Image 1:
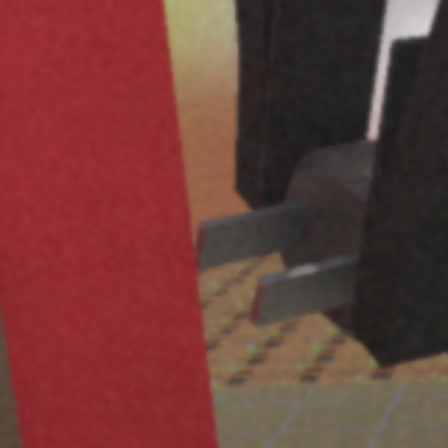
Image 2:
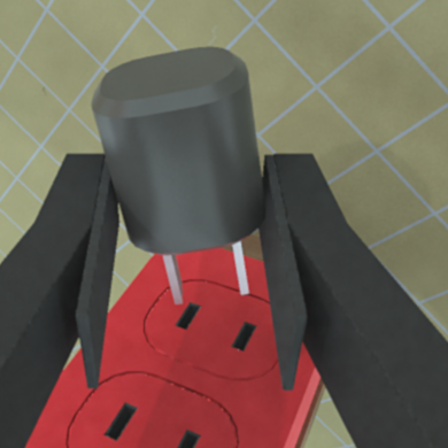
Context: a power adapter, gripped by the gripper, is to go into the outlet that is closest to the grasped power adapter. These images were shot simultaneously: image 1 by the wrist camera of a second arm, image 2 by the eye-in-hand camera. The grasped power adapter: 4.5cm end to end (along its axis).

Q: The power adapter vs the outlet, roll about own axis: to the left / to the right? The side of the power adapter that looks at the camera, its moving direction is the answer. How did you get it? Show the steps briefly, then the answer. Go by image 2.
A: Across its tip, its midline runs from [175, 295] to [247, 284]
Matched to the outlet, that would run from [179, 284] to [245, 296]
So it's rolled about 28° to the right
Final answer: Right
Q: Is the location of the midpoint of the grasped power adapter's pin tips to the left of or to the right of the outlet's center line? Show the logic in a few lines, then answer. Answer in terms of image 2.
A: Tip at [211, 289], outlet at [215, 325]
Gap along the axis ≈ 11.9 mm
Pushed straight in, it lands at [209, 330]
Its miss has a component of 6.2 px to the left
Scale that way ≈ 4.82 px/mm
Offset = 6.2 / 4.82 = 1.3 mm
Final answer: Left
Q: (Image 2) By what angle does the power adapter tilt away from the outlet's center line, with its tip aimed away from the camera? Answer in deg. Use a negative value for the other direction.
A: -4
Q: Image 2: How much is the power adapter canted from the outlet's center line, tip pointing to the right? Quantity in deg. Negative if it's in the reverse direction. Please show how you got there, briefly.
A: Tip at [211, 289]
30 mm back along its center line: [183, 155]
If it were straight, that would be at [216, 160]
The difference has a component of 33.8 px to the left
At about 6.02 px/mm, that's 33.8 / 6.02 = 5.6 mm
Its rear end leans asin(5.6 / 30) = 11° that way, so its tip points to the right
Final answer: 11
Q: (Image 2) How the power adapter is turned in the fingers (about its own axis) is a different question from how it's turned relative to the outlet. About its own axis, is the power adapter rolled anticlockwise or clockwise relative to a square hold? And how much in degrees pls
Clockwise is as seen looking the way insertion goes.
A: Anticlockwise, 1°
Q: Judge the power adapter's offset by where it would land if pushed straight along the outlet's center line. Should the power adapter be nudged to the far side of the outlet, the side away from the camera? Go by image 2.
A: Yes
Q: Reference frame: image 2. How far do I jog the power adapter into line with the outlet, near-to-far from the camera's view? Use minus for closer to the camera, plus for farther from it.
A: +1.4 mm
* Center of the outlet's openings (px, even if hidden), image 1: [135, 307]
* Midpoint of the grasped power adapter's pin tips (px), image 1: [225, 274]
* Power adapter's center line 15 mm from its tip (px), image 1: [322, 251]
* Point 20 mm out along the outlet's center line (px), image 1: [290, 278]
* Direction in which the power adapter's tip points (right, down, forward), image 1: [-0.81, 0.23, -0.54]
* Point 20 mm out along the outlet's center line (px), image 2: [219, 254]
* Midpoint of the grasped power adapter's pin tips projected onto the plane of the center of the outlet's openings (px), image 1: [131, 292]
